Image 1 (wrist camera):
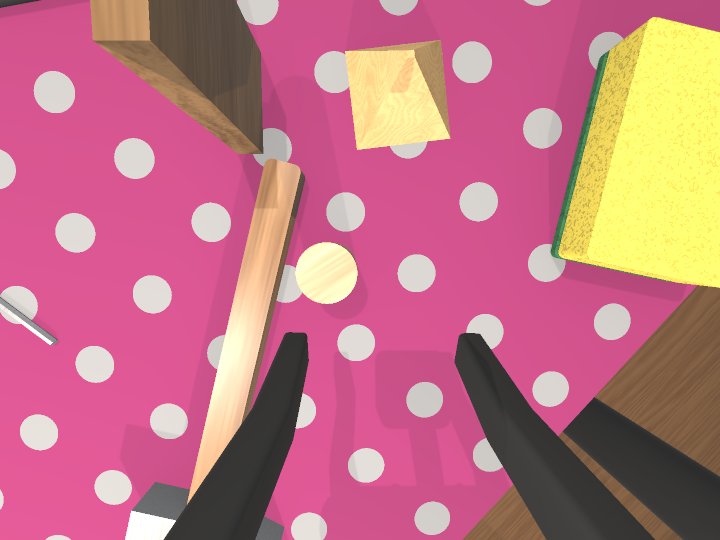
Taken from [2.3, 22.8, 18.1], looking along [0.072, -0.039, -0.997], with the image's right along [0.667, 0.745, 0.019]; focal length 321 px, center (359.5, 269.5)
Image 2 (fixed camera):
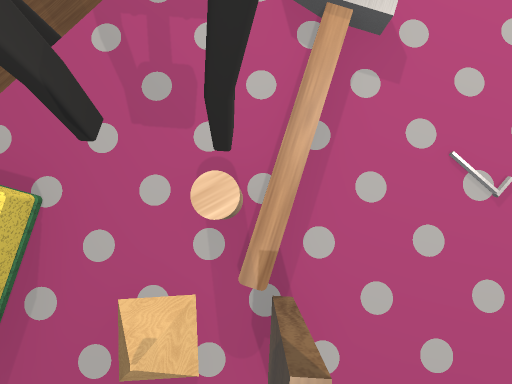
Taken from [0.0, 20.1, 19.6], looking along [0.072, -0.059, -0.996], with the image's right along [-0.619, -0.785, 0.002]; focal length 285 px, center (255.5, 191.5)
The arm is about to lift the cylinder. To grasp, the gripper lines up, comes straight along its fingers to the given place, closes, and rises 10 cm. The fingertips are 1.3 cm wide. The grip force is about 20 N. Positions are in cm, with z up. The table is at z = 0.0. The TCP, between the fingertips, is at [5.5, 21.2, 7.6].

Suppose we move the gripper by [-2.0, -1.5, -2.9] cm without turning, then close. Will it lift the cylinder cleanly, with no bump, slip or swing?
No.

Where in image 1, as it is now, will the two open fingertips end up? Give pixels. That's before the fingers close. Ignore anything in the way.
[259, 316] and [377, 317]
